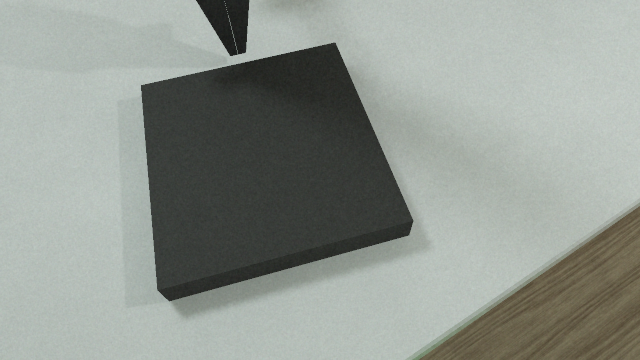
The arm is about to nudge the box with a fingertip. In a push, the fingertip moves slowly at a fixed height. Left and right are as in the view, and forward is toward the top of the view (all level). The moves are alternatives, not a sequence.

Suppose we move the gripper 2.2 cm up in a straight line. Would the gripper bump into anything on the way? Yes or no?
No

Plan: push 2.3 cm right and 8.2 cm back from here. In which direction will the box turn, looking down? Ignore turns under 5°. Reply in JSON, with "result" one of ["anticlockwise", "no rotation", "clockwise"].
{"result": "no rotation"}

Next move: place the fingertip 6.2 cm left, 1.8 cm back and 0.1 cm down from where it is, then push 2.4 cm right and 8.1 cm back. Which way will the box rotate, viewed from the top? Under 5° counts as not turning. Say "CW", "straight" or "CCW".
CCW

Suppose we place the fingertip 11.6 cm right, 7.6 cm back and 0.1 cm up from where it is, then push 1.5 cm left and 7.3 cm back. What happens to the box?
It slides, and turns clockwise by about 15° (seen from above).

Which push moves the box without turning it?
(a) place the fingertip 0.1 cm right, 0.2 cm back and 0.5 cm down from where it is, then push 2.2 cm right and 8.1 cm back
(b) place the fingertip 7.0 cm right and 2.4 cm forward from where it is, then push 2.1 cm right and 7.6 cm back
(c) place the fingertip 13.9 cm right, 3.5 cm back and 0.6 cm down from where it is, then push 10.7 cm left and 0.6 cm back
(a)

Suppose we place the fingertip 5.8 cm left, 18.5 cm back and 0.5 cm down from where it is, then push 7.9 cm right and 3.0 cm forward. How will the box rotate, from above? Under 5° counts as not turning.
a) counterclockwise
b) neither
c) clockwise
a

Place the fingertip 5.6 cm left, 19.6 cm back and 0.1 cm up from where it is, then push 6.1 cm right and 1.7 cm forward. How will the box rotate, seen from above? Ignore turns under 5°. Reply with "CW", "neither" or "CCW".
CCW
